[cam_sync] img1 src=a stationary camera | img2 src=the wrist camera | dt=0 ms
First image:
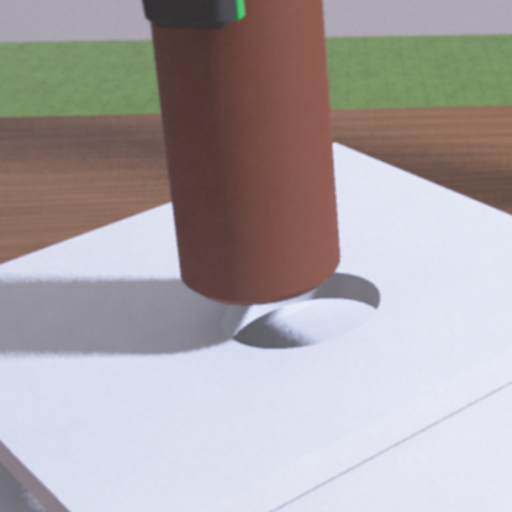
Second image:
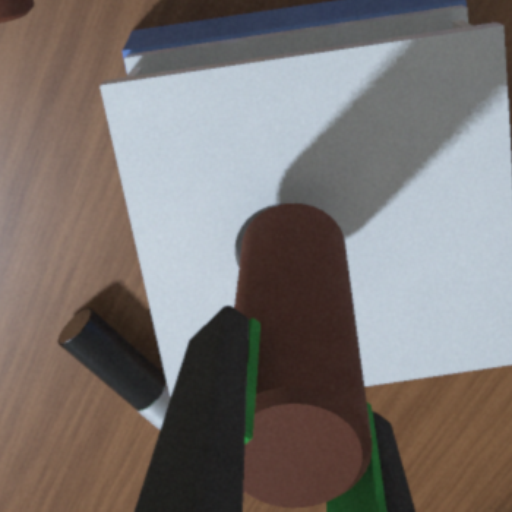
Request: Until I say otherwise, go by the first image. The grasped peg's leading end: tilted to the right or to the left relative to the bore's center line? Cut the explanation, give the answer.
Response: left
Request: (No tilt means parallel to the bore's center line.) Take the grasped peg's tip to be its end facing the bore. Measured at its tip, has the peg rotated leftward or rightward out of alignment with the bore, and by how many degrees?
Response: Leftward, 5°
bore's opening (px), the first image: (302, 308)
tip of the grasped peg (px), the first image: (262, 273)
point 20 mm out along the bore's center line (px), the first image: (284, 211)
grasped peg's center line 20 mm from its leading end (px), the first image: (252, 172)
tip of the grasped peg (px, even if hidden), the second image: (293, 245)
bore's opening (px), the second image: (284, 249)
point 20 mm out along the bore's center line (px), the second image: (287, 284)
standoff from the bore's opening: 8 mm
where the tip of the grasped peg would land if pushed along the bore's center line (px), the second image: (292, 232)
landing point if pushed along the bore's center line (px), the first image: (269, 314)
